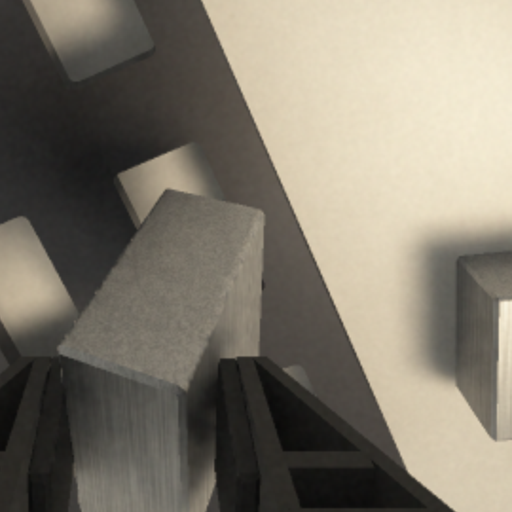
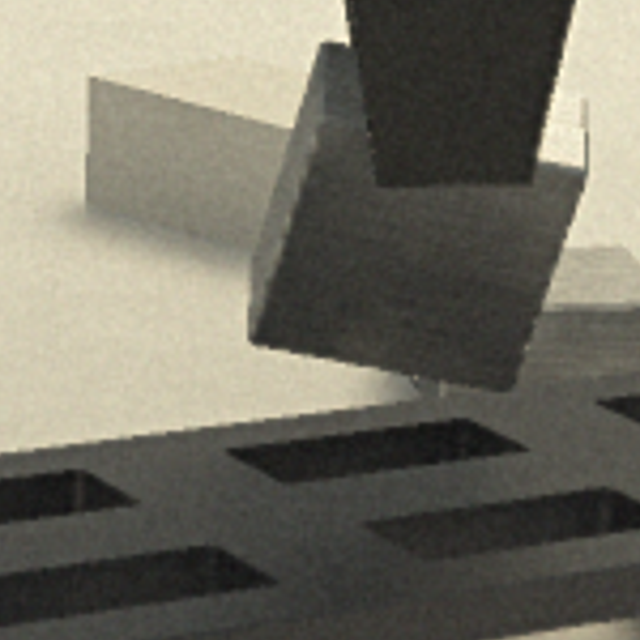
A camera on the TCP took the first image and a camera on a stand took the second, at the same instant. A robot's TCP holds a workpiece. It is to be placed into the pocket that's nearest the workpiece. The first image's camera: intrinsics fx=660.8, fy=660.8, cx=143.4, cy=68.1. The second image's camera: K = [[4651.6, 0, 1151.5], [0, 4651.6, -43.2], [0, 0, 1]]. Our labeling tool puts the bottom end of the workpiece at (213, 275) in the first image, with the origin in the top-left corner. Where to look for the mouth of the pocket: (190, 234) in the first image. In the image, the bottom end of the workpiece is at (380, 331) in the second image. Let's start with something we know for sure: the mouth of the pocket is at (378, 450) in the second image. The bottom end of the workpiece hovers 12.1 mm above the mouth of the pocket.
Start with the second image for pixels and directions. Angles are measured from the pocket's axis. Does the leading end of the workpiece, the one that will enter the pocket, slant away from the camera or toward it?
away
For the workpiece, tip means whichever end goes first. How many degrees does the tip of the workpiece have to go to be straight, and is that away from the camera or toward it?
24°, toward the camera
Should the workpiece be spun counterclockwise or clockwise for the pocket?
Counterclockwise
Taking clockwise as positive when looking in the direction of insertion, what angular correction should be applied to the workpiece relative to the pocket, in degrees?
-25°
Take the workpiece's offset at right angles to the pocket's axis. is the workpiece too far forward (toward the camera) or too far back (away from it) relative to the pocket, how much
too far back, 2.5 mm
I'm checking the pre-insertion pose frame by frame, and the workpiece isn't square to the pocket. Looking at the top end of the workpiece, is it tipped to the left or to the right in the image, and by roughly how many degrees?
To the right, about 14°
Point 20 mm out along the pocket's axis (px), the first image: (201, 306)
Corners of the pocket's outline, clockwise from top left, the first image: (110, 177), (198, 139), (267, 289), (183, 323)
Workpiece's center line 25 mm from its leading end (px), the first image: (142, 421)
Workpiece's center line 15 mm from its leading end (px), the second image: (417, 219)
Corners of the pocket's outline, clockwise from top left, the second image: (219, 449), (465, 417), (535, 450), (285, 485)
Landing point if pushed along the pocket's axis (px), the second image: (377, 443)
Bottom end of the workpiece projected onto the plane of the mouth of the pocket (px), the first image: (206, 235)
